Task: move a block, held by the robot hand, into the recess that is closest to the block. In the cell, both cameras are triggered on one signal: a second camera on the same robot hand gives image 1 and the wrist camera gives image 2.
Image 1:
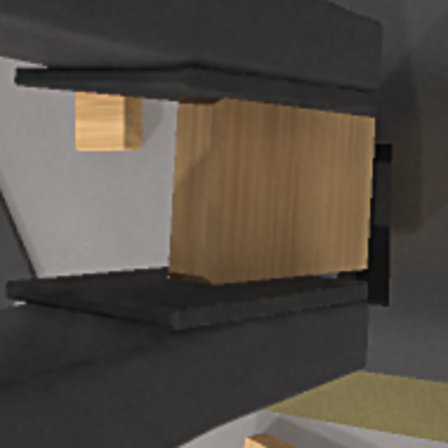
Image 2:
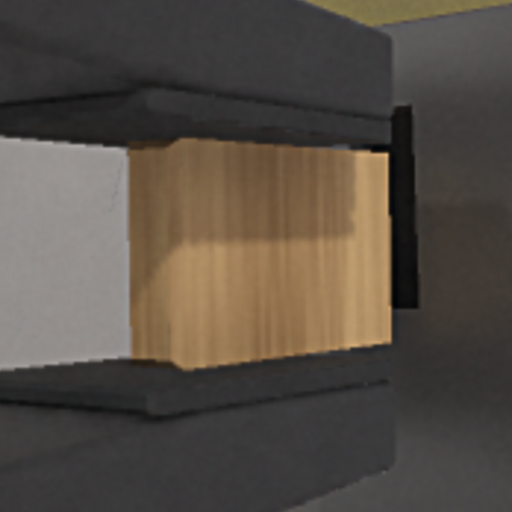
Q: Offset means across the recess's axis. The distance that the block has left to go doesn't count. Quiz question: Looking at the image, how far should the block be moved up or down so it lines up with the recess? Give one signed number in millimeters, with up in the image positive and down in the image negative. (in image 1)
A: -4.2 mm

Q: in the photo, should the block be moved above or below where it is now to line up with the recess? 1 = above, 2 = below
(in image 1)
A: 2

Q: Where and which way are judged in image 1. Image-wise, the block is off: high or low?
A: High

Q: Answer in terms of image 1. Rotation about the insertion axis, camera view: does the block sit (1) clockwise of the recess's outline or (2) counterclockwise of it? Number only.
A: 1

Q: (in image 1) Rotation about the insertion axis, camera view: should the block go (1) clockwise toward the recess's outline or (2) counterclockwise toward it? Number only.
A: 2

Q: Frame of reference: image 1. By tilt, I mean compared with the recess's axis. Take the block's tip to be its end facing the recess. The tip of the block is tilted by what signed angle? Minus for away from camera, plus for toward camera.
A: -2°

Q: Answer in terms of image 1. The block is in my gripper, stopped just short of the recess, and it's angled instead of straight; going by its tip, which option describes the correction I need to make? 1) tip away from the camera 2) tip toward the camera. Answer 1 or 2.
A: 2

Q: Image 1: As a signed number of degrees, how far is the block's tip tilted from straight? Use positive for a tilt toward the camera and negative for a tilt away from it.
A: -2°
